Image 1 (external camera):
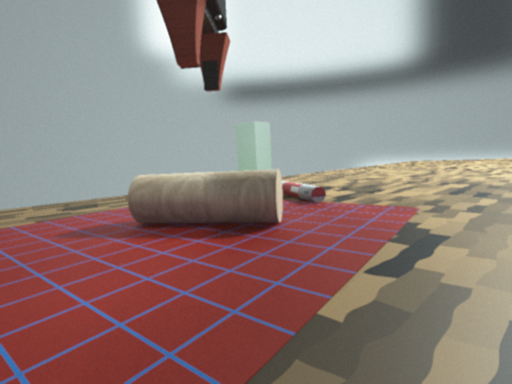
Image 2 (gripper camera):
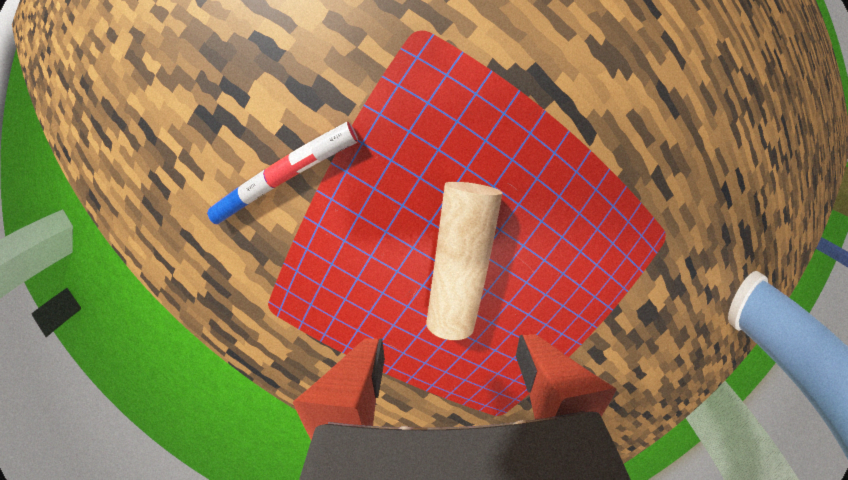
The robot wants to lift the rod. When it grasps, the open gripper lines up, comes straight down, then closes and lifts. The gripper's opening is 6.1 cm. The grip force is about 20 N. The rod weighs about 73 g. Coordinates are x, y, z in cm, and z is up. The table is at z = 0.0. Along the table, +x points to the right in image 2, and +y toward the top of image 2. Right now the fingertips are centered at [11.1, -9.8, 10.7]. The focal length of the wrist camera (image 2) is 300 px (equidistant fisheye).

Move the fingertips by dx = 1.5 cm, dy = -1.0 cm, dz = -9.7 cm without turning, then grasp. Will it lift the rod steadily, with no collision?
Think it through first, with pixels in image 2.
Open fingertips: [421, 272] and [502, 271]
Their height above the table: 1.0 cm
Way in: clear.
The fingers overlap it by 2.7 cm from their tips.
Width at the pads: 3.8 cm
Once gripped, the pads press on it about 5° from head-on.
Weight: about 73 g
Center of mass: [461, 263], 1.1 cm horizontally from the middle of where it's gripped
The pads can hold that.
Answer: Yes.

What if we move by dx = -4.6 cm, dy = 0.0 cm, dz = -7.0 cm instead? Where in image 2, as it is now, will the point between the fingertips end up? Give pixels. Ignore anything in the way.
[374, 276]

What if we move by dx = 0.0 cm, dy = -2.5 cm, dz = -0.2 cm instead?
[448, 382]

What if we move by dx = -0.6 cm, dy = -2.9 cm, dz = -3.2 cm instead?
[434, 349]

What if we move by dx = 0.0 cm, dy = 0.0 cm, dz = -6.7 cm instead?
[444, 279]
